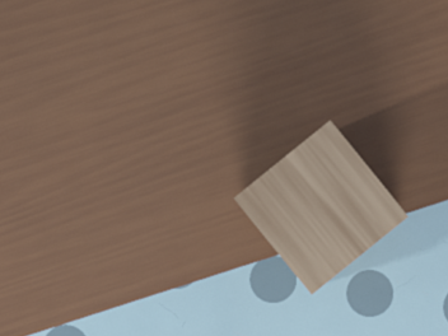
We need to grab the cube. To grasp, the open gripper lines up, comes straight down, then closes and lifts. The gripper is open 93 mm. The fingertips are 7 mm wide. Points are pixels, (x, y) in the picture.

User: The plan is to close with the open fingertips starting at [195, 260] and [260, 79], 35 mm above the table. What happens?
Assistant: The fingers miss it, and close on air.
